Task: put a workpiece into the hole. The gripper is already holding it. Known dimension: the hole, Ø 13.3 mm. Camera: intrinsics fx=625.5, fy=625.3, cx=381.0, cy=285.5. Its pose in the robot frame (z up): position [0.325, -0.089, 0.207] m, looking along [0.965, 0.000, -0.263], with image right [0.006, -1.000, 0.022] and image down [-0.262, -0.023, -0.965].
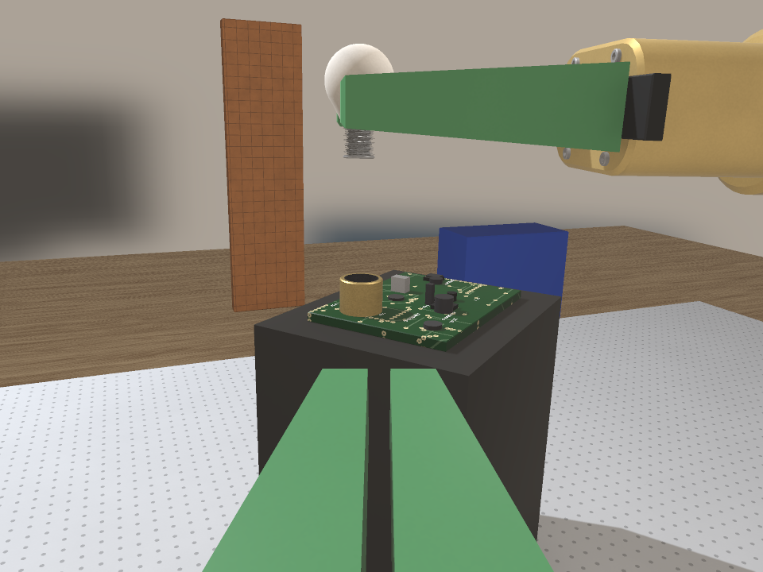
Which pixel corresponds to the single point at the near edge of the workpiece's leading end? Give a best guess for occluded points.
(358, 158)

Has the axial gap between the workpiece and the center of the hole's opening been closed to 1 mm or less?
no

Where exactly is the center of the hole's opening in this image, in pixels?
(361, 277)

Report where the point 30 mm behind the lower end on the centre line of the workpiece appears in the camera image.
(359, 71)

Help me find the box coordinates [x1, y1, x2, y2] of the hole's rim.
[344, 273, 378, 282]

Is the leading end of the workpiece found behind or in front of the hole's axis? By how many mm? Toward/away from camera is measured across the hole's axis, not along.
in front, 0.1 mm

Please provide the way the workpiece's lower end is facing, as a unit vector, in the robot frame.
[-0.04, 0.00, -1.00]

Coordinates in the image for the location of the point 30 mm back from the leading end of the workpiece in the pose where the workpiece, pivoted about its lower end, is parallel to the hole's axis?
(359, 71)

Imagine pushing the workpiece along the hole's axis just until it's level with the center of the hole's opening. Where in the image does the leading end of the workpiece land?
(357, 277)

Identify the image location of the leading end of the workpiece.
(358, 158)

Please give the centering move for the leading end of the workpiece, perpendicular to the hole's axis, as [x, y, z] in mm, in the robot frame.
[0.1, -1.5, 0.0]

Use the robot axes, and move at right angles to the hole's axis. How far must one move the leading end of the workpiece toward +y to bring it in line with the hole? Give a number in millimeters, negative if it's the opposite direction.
-1.5

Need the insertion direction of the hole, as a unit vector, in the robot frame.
[0.00, 0.00, -1.00]

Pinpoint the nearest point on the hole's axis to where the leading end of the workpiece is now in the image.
(363, 158)
